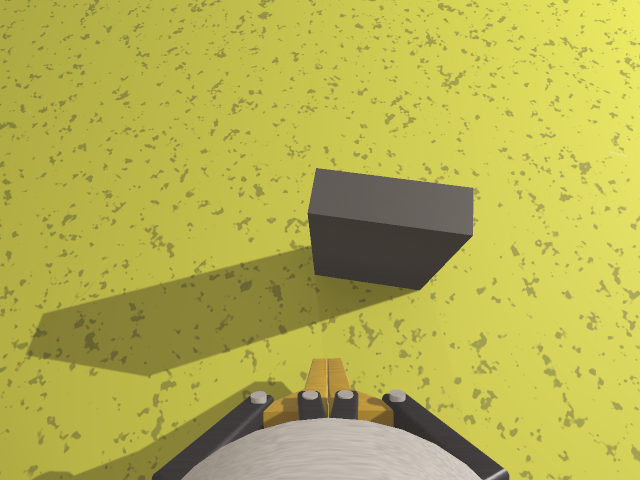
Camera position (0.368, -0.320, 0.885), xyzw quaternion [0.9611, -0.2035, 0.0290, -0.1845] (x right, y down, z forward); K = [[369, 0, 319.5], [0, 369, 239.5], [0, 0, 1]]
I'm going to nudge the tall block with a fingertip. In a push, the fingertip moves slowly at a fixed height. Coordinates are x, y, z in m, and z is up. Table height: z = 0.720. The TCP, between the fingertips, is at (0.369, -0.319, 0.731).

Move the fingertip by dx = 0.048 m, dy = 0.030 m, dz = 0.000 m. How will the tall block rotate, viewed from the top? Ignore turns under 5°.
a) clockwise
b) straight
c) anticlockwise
c

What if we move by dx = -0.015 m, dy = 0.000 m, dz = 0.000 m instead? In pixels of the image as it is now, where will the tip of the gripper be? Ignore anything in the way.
(291, 399)

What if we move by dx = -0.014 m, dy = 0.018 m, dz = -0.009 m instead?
(278, 355)
